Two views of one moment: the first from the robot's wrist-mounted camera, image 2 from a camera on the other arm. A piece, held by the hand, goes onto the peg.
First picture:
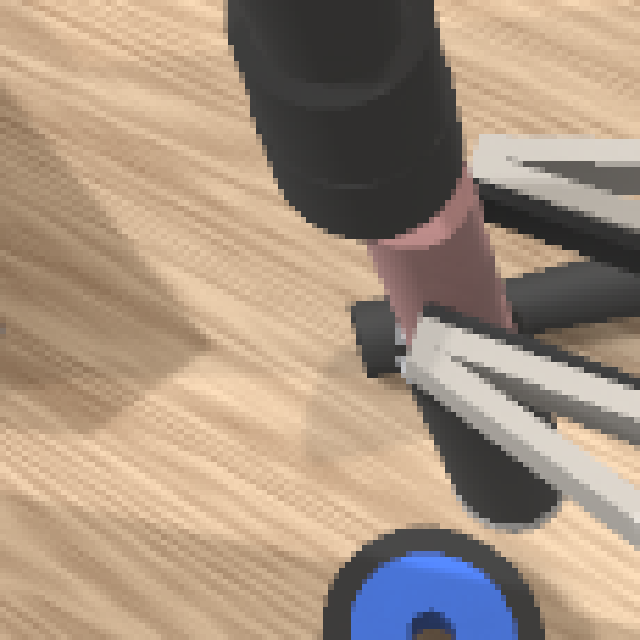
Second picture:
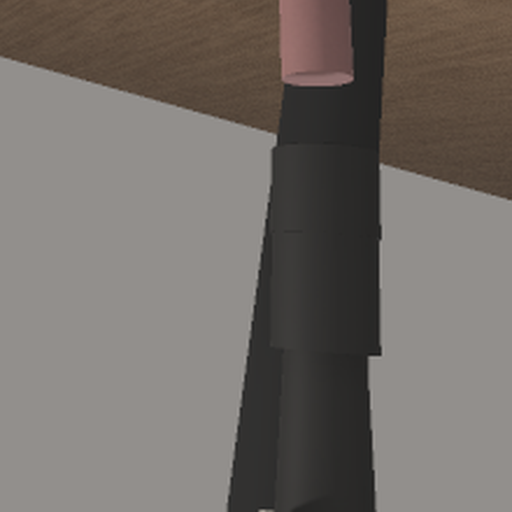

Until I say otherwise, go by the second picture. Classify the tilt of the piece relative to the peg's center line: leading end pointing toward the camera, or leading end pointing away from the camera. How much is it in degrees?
away, 0.9°

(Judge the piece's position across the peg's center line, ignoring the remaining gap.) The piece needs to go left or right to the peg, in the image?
Left

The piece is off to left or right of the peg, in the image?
Right

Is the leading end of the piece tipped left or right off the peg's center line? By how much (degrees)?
right, 2.3°

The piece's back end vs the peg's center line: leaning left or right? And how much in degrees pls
left, 2.3°

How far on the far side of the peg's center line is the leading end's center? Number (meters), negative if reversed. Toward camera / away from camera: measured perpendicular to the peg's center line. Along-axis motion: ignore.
0.002

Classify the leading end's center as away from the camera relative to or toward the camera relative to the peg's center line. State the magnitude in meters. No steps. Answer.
away, 0.002 m
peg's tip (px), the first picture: [409, 188]
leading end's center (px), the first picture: [366, 150]
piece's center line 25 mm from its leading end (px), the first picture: [331, 27]
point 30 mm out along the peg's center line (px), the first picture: [365, 61]
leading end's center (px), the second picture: [324, 150]
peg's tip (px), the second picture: [317, 79]
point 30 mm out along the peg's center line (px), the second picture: [325, 289]
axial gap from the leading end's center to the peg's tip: 0.010 m
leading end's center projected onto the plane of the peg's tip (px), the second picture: [322, 82]
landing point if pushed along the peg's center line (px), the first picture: [381, 190]

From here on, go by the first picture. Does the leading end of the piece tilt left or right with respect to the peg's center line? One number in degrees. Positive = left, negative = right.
1.9

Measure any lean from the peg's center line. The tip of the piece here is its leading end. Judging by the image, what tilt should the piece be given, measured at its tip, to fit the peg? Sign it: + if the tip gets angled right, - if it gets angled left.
1.9°

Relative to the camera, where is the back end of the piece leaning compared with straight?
Away from the camera
